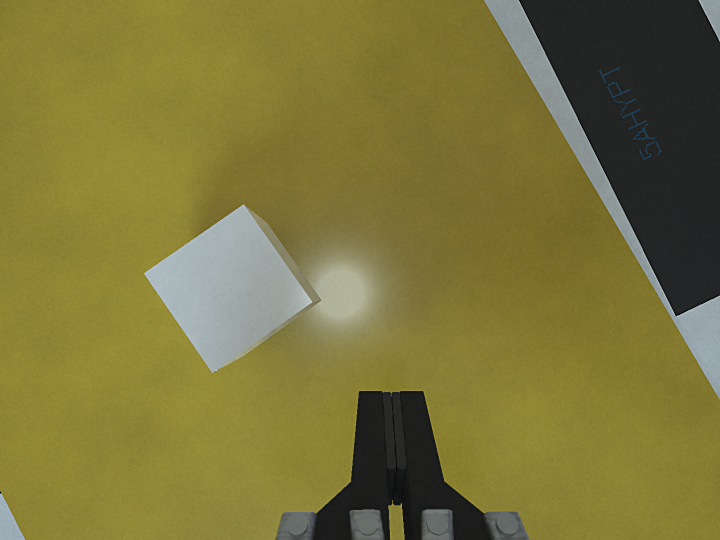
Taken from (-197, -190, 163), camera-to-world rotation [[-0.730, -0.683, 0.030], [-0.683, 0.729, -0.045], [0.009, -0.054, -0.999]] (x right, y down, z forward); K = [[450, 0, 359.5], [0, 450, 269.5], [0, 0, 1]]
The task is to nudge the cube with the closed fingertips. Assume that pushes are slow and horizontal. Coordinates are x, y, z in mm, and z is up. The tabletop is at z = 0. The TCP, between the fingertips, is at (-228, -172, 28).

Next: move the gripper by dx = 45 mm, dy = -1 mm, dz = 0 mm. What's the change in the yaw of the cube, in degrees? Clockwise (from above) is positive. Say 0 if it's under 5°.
-14

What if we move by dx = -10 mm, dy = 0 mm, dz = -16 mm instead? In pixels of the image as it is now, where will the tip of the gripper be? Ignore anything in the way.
(408, 420)

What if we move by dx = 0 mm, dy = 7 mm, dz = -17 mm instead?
(372, 413)
